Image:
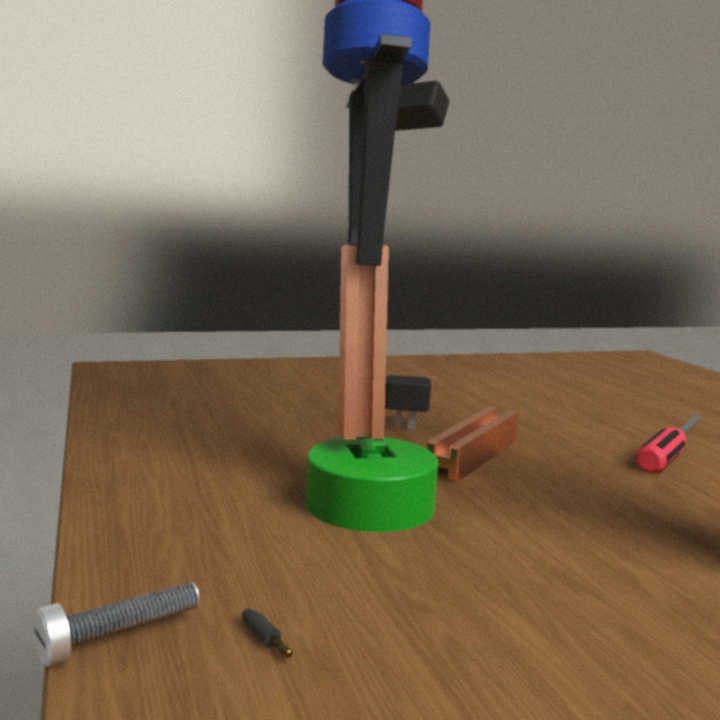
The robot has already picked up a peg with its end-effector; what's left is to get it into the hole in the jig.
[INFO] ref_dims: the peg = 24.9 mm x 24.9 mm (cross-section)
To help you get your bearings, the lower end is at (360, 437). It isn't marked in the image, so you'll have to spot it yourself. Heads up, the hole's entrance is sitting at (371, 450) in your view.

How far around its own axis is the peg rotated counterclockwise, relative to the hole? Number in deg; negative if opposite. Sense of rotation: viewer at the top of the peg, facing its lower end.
-4
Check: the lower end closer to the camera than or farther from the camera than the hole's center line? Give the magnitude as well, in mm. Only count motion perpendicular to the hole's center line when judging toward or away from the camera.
Farther, 1 mm
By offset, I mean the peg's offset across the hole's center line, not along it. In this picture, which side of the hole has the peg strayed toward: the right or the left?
It has strayed toward the left.
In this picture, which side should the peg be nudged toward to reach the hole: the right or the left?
It should be nudged toward the right.
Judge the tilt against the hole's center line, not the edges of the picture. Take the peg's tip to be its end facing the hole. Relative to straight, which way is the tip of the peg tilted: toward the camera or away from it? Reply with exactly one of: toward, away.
toward
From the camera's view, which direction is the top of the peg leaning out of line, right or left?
Left
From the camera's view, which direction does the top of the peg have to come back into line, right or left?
Right
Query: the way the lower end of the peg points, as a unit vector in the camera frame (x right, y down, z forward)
[-0.02, 1.00, 0.09]
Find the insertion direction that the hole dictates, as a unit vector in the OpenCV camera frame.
[-0.05, 0.98, 0.20]
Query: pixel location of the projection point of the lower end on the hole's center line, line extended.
(371, 438)
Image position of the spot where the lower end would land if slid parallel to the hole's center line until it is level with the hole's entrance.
(359, 449)
